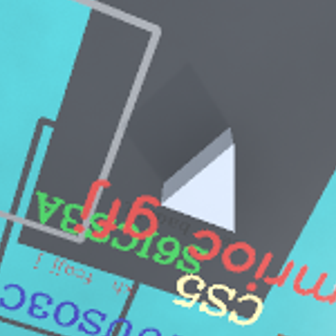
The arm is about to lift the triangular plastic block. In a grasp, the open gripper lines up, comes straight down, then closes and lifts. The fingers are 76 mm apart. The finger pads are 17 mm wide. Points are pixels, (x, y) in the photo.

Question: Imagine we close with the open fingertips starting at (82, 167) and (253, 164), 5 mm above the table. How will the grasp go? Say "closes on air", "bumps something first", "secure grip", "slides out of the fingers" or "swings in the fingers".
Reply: secure grip
